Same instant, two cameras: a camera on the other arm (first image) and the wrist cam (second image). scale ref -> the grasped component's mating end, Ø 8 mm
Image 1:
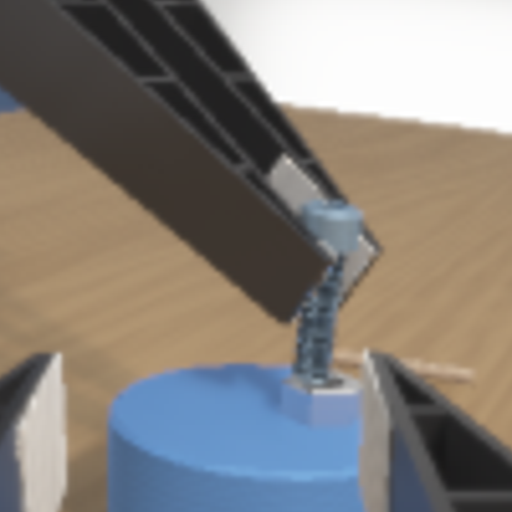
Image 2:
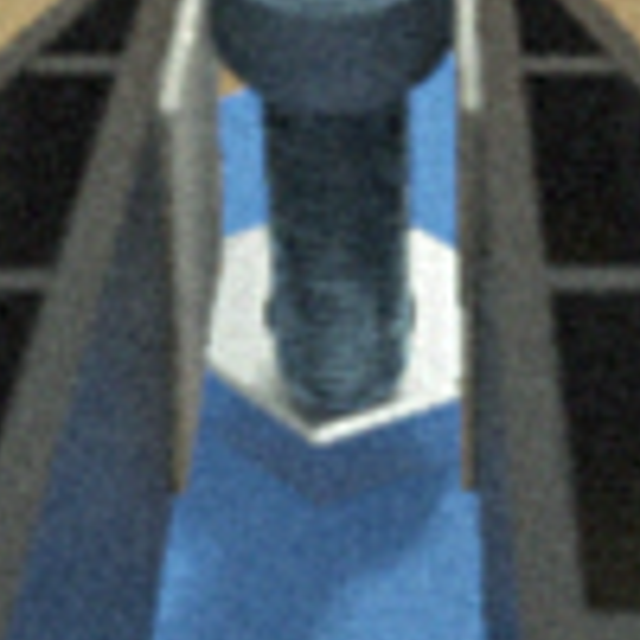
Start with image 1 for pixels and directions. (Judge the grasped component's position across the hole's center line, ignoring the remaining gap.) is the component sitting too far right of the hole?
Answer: no

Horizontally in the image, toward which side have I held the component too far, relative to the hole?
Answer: The left.

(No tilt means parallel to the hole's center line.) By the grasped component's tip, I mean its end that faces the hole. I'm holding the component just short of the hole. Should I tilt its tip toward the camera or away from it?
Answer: Toward the camera.

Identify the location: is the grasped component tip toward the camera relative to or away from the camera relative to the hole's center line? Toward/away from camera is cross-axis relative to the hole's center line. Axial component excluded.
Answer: Away

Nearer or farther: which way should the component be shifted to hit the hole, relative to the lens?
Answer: Nearer
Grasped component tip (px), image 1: (310, 375)
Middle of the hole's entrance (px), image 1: (323, 381)
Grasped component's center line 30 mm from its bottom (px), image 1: (328, 233)
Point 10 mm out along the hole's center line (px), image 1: (327, 333)
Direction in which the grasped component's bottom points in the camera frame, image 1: [-0.10, 0.91, 0.40]
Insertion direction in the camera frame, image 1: [-0.07, 0.93, 0.37]
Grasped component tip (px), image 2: (343, 355)
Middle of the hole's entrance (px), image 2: (340, 310)
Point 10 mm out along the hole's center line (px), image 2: (336, 205)
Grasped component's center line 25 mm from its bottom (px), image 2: (334, 54)
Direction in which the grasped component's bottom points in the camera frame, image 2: [-0.01, 0.64, 0.77]
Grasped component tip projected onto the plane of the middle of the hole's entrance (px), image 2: (343, 358)
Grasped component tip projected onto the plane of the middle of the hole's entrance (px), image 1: (310, 377)
